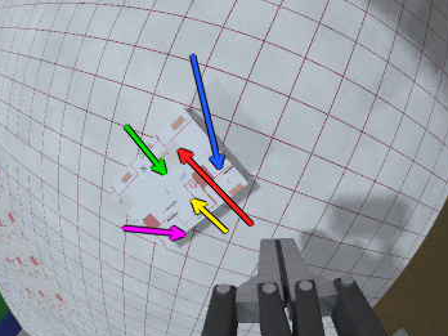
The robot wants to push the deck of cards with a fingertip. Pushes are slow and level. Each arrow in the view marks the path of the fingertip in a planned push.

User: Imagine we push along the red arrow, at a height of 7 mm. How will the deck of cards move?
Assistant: It slides, and turns counterclockwise by about 45° (seen from above).
